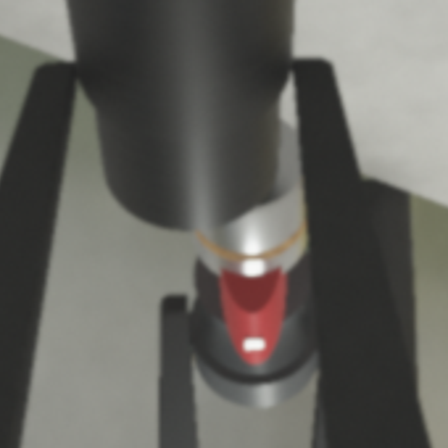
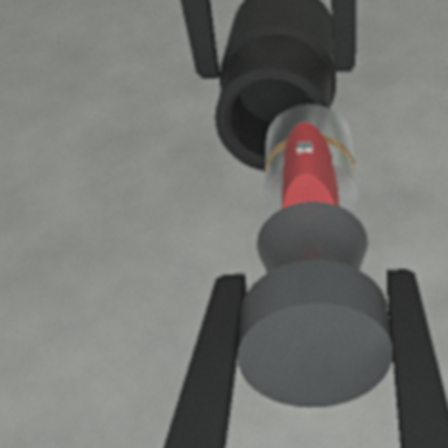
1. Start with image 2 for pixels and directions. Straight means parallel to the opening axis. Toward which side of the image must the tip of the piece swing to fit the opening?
Right
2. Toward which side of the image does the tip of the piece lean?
Left
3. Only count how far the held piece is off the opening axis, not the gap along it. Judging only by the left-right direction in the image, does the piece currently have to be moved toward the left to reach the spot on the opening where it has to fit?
Yes
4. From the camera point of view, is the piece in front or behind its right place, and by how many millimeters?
Behind, 1 mm
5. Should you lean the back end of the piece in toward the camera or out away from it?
toward
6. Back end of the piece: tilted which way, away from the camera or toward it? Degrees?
Away from the camera, 4°
